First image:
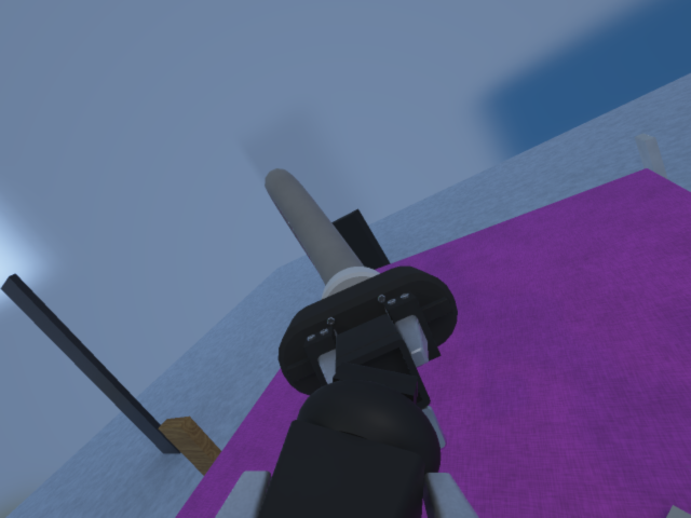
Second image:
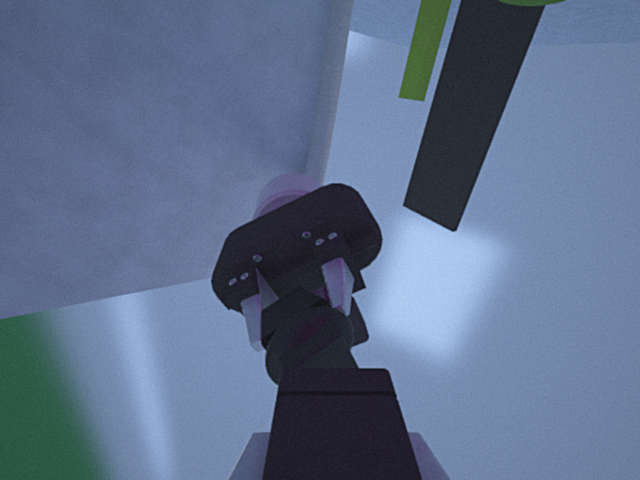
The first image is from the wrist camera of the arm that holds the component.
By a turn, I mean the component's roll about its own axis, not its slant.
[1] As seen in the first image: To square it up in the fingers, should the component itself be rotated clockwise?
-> yes
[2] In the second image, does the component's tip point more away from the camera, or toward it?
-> toward
